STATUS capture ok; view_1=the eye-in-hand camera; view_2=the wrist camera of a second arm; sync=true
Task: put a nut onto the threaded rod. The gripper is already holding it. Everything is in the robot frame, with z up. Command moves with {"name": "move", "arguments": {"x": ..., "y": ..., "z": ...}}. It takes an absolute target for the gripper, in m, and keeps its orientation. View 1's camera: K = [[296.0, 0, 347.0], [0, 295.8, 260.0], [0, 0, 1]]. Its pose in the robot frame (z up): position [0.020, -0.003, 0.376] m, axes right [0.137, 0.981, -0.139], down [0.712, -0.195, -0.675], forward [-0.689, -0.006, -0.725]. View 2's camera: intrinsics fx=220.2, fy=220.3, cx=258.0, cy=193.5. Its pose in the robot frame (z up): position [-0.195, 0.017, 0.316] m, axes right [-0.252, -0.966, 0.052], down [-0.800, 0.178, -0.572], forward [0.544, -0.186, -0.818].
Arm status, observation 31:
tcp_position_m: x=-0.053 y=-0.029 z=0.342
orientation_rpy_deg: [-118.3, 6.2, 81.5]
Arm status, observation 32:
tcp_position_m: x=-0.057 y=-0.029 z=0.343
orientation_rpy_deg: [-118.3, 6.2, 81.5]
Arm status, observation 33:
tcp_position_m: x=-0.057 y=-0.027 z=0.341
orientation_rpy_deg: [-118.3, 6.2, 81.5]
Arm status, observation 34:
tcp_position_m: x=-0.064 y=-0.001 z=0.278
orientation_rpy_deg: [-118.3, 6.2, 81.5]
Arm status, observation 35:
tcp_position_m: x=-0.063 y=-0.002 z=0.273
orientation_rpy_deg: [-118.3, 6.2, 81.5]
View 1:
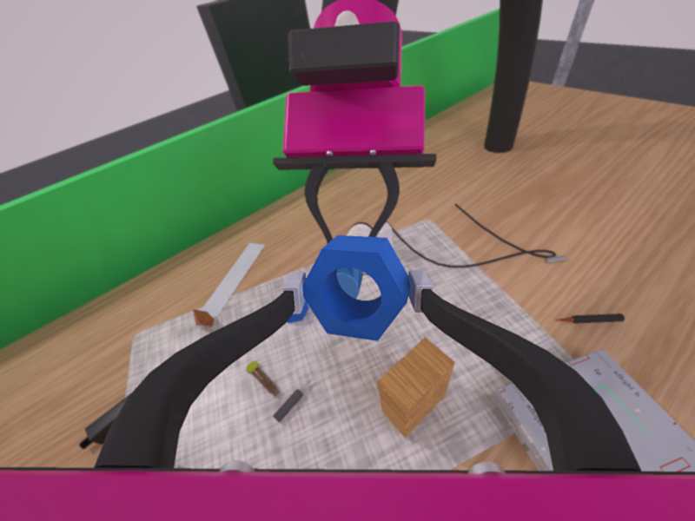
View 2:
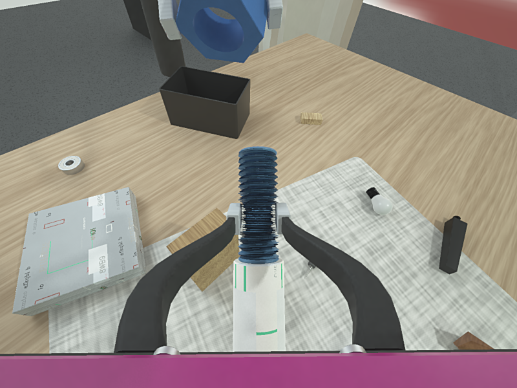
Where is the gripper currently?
x=-0.063 y=-0.002 z=0.273

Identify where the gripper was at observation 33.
x=-0.057 y=-0.027 z=0.341

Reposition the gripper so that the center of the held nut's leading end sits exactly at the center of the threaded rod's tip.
{"name": "move", "arguments": {"x": -0.097, "y": -0.015, "z": 0.223}}
